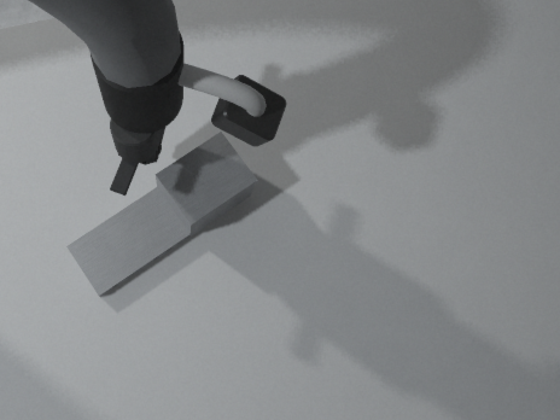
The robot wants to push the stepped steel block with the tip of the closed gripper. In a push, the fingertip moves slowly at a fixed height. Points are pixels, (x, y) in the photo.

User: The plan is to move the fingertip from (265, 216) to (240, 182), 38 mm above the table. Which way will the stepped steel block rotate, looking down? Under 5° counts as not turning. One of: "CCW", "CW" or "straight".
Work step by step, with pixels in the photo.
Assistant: In the photo, it goes mostly up.
The center of mass is at (184, 200).
The push's line passes right of the center of mass.
Pushing up, right of the center of mass, turns it counterclockwise.
Answer: CCW
